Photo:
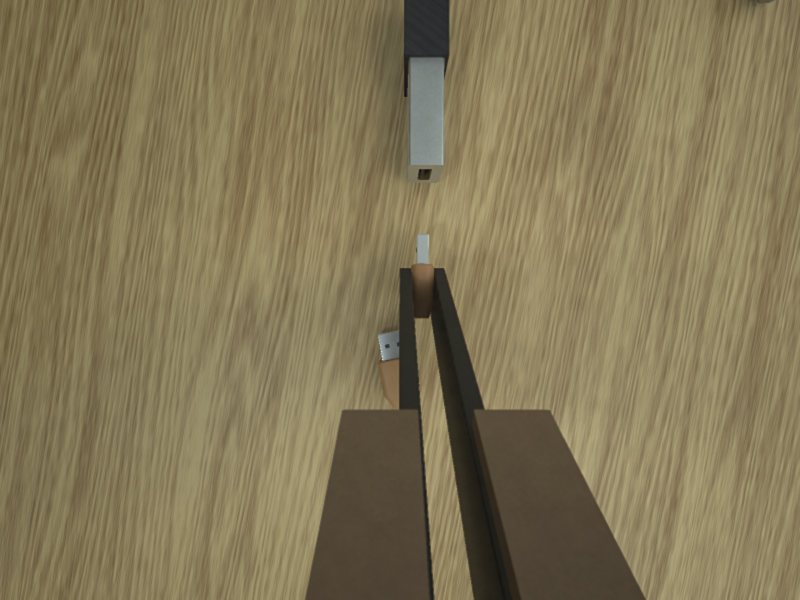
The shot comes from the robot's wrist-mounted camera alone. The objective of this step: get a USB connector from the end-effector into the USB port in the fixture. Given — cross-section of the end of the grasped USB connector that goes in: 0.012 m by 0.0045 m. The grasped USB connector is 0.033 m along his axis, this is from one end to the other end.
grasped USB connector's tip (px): (422, 236)
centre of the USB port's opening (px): (424, 174)
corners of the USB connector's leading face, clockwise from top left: (417, 233), (428, 233), (426, 238), (415, 238)
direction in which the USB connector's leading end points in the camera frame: [0.00, -1.00, -0.02]
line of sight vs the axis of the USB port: 71°
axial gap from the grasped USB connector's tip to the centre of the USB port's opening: 25.8 mm
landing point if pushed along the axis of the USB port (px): (422, 172)
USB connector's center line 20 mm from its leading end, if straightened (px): (421, 285)
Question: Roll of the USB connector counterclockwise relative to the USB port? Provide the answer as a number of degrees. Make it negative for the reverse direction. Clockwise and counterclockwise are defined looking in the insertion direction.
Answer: 0
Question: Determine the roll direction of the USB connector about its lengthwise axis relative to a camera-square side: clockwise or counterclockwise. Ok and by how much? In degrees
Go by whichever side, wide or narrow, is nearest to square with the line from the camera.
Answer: clockwise, 4°
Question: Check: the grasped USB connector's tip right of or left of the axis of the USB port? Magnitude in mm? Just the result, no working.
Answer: left, 0.9 mm
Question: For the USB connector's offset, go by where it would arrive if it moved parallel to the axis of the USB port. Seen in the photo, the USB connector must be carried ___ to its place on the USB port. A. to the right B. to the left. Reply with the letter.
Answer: A
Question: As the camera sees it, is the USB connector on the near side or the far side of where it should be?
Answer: the near side
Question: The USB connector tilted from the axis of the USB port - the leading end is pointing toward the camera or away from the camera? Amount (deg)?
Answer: 0°
